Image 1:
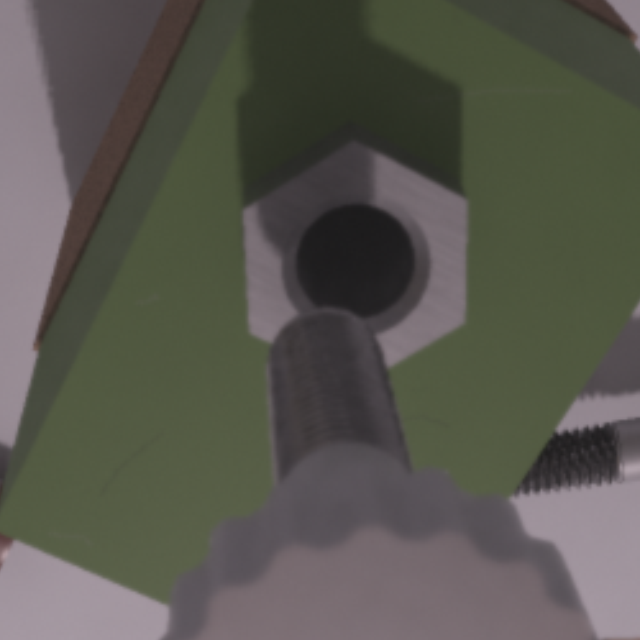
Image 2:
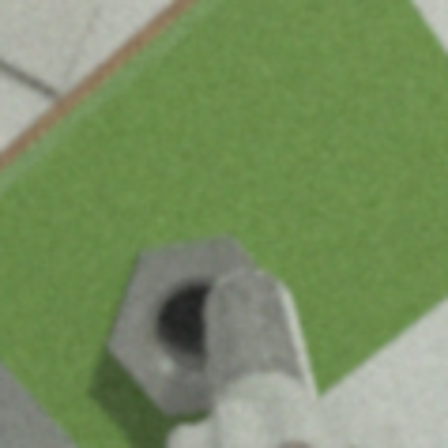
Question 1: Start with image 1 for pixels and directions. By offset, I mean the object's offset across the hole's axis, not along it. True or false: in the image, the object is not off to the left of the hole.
False
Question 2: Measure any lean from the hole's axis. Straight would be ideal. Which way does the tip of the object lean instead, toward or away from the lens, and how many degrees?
Away from the lens, 5°
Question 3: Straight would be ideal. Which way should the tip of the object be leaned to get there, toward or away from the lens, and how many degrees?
Toward the lens, 5°
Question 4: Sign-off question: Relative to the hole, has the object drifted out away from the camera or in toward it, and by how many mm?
Out away from the camera, 8.2 mm
